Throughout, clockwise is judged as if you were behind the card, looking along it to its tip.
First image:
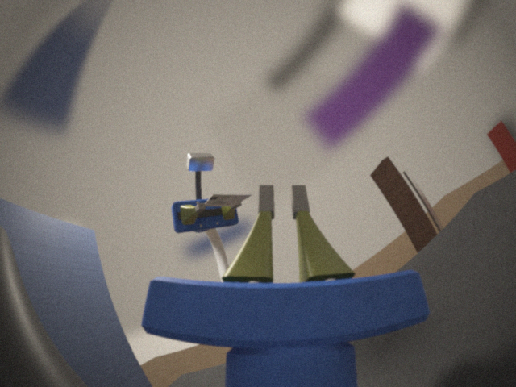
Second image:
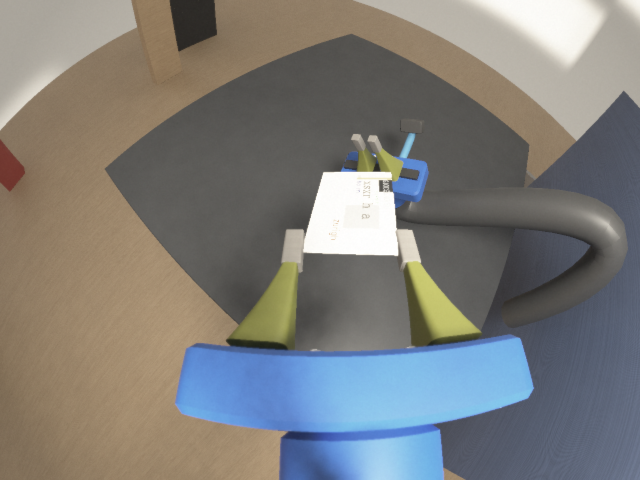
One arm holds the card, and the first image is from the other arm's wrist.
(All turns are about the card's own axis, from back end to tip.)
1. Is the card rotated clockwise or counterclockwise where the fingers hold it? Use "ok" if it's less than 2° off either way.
counterclockwise
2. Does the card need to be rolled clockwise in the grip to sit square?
yes
